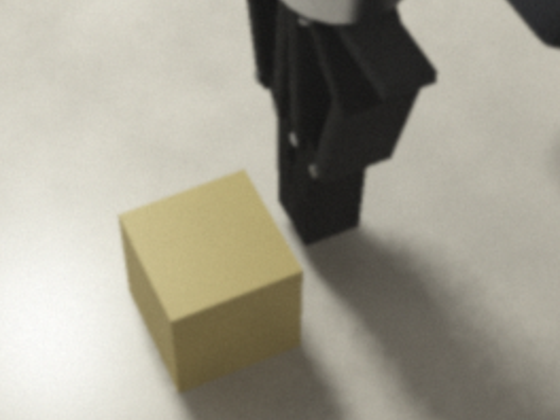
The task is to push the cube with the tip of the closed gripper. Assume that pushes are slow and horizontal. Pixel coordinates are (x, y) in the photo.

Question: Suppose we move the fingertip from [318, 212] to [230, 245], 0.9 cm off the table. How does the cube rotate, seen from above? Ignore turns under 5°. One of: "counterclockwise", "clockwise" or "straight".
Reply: counterclockwise
